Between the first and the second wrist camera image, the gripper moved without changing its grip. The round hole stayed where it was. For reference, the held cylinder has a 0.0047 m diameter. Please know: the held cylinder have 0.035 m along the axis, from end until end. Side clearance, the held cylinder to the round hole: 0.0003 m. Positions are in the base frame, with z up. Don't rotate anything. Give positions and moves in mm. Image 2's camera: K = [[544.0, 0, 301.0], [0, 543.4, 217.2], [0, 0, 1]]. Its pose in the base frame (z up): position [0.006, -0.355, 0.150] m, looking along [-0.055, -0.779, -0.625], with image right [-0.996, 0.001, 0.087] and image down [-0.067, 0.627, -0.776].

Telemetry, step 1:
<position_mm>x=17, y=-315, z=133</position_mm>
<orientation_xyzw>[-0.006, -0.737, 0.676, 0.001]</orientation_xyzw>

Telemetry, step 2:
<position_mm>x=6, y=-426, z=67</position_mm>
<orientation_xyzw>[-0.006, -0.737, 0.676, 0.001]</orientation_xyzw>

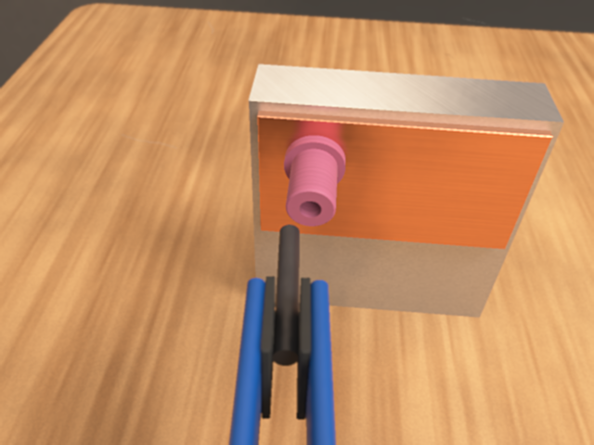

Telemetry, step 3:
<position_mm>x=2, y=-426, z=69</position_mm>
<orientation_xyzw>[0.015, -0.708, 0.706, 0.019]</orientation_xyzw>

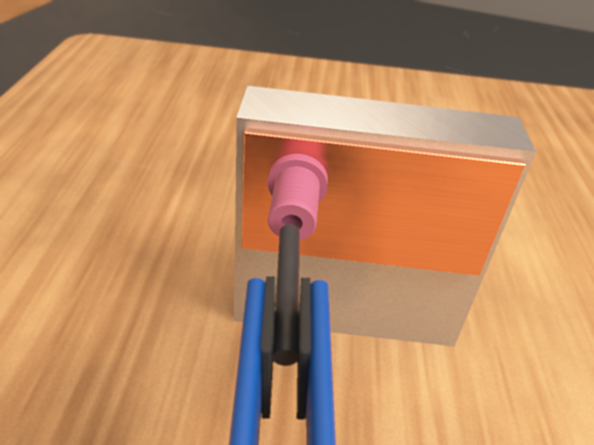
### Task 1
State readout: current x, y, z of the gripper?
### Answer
x=2, y=-426, z=69

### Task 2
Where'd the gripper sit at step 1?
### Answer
x=17, y=-315, z=133

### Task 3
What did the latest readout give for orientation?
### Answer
[0.015, -0.708, 0.706, 0.019]
